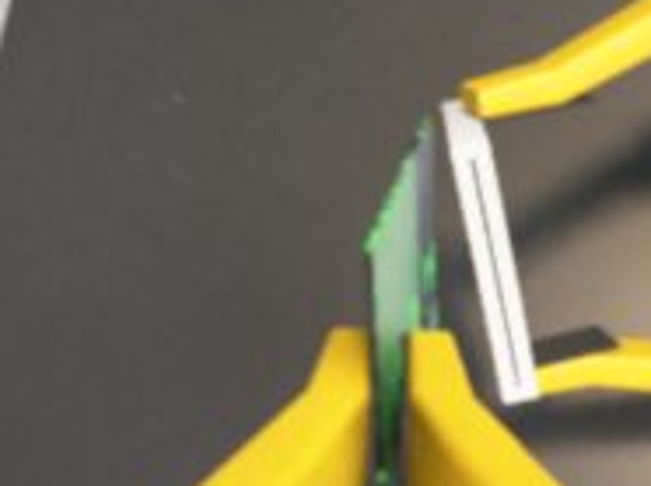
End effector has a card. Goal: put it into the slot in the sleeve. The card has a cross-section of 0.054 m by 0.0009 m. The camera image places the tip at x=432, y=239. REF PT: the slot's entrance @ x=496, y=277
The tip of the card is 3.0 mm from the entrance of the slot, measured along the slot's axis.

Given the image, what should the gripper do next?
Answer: Swing the card's rear end 6 deg right, pivoting on its tip. Roll it 11 deg counterclockwise, as seen from its rear end. Move the card 12.1 mm right and 11.9 mm away from the camera. Then guide it straight in.

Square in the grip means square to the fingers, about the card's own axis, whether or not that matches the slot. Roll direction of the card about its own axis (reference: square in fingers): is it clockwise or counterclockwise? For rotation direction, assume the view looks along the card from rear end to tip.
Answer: counterclockwise
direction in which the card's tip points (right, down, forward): [0.12, -0.35, 0.93]
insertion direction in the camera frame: [0.02, -0.35, 0.94]
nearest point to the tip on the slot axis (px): x=498, y=282
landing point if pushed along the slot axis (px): x=432, y=235
